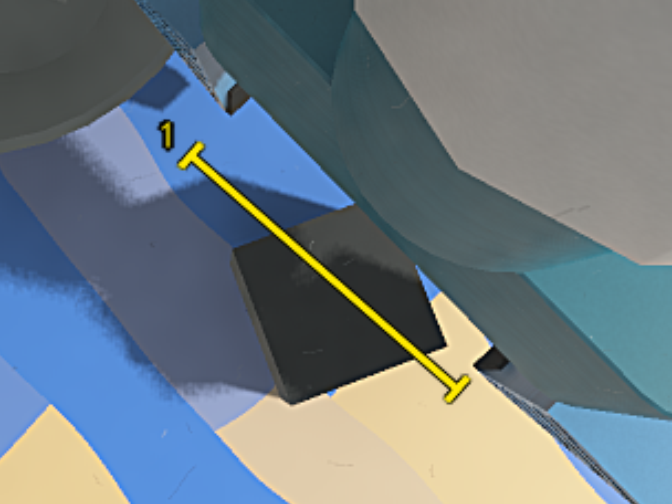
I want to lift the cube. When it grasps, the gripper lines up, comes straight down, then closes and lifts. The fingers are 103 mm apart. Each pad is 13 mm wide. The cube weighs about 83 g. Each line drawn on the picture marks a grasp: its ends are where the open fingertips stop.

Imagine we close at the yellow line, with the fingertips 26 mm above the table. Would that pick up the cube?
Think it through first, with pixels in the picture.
Open fingertips: [191, 155] and [457, 389]
Way in: clear.
The fingers overlap it by 19 mm from their tips.
Width at the pads: 53 mm
Once gripped, the pads press on it about 10° from head-on.
Weight: about 83 g
Center of mass: [329, 302], 6 mm horizontally from the middle of where it's gripped
The pads can hold that.
Answer: Yes.
